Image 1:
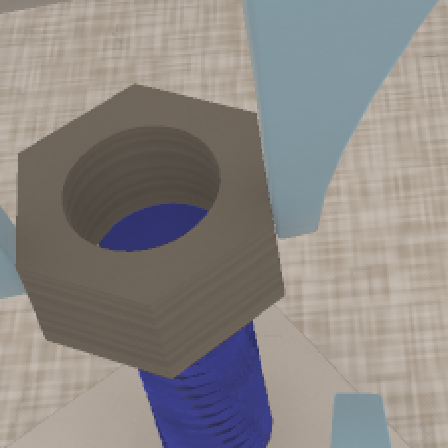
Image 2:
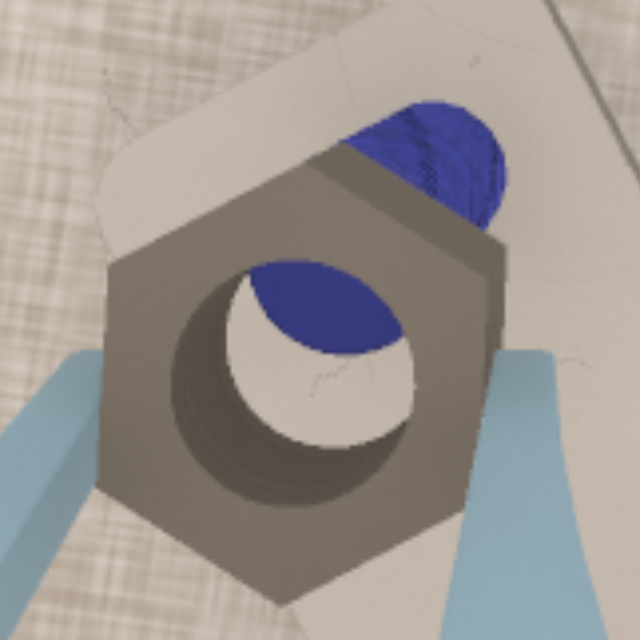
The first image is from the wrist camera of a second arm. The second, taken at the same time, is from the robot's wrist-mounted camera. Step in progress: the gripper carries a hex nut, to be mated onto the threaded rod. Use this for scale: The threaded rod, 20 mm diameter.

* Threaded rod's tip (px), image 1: (164, 226)
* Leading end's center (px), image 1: (163, 262)
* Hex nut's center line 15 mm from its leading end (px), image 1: (144, 195)
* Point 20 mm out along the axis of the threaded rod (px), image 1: (140, 135)
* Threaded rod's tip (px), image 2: (345, 255)
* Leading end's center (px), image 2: (334, 337)
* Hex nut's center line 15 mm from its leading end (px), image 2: (297, 377)
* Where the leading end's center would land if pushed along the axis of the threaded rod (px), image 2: (337, 333)
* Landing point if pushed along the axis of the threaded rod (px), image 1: (164, 268)
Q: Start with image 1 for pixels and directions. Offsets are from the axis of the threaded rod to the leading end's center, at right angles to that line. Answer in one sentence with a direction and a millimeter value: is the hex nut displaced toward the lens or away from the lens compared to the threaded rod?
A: It is displaced 7.3 mm toward the lens.
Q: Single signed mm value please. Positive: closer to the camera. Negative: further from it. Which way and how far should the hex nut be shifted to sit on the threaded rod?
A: -7.3
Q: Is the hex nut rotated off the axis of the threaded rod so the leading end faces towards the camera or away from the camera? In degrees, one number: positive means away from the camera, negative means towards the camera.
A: 0
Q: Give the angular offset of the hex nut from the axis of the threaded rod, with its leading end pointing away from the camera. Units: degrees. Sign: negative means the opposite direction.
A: 0
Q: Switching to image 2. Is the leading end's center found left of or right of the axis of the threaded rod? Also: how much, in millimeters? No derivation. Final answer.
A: Left, 0.7 mm
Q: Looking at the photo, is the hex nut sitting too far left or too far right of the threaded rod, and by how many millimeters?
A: Too far left, 0.7 mm
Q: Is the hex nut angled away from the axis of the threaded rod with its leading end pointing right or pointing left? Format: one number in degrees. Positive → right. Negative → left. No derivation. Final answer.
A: 0
